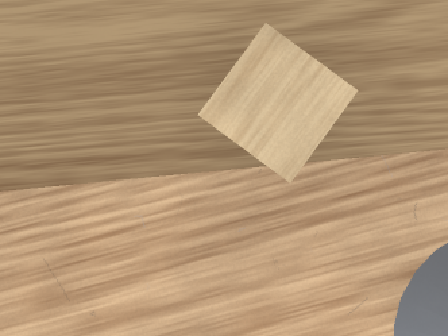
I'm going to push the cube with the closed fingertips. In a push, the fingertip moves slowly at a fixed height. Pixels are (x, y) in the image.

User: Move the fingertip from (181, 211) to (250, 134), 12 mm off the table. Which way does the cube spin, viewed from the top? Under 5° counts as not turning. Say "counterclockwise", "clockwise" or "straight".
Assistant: straight
